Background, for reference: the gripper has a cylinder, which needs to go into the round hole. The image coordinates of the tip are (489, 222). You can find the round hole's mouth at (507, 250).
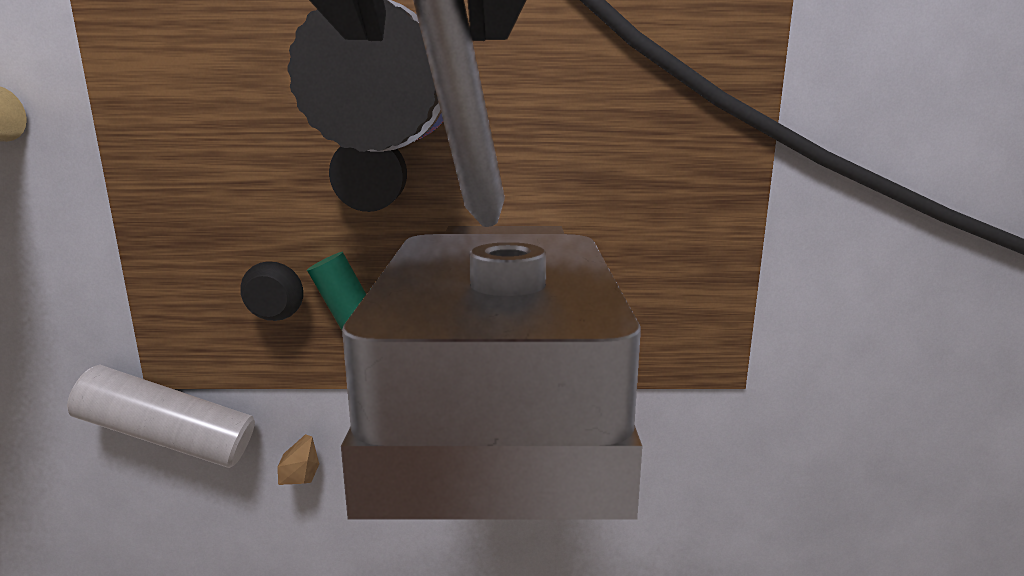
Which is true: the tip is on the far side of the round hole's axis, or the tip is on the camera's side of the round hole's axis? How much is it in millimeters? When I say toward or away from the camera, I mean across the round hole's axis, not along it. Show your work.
Tip at (489, 222), round hole at (507, 250)
Gap along the axis ≈ 6.3 mm
Pushed straight in, it lands at (489, 255)
Its miss has a component of 5.1 px towards the camera
Scale that way ≈ 1.31 px/mm
Offset = 5.1 / 1.31 = 3.9 mm
Final answer: Camera's side, 3.9 mm
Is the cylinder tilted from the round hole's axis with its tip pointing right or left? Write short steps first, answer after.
Tip at (489, 222)
30 mm back along its center line: (451, 56)
If it were straight, that would be at (487, 47)
The difference has a component of 33.7 px left
At about 6.18 px/mm, that's 33.7 / 6.18 = 5.5 mm
Its rear end leans asin(5.5 / 30) = 11° that way, so its tip points right
Final answer: Right
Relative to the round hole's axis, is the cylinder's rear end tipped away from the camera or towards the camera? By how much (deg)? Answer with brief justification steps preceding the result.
If it were straight, the cylinder would be seen about 79° from end-on
It's seen about 61° from end-on
Its rear end leans 79 - 61 = 18° towards the camera, so its tip points away from the camera
Final answer: Towards, 18 degrees
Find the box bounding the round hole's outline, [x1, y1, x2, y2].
[488, 246, 527, 255]
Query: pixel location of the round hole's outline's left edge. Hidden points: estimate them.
(488, 250)
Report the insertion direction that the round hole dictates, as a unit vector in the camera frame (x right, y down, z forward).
[0.00, 0.96, 0.29]
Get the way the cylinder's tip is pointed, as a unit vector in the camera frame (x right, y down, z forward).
[0.17, 0.80, 0.57]
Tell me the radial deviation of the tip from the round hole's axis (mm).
5.2 mm
